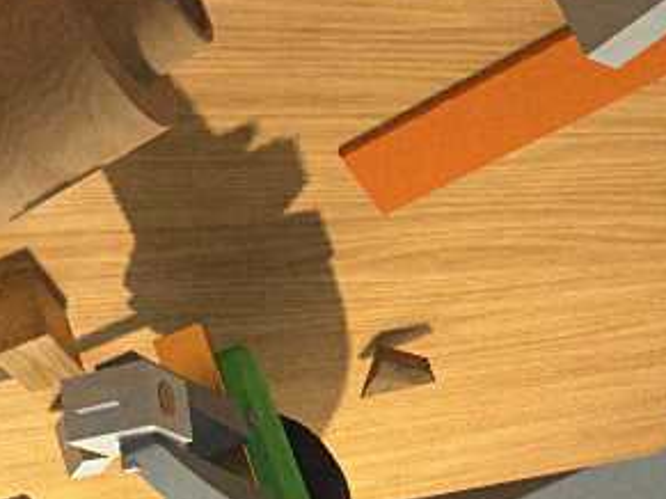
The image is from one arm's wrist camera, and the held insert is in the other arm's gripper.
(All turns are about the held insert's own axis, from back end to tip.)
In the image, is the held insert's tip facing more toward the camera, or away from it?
Toward
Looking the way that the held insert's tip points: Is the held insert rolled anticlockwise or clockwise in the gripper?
Anticlockwise
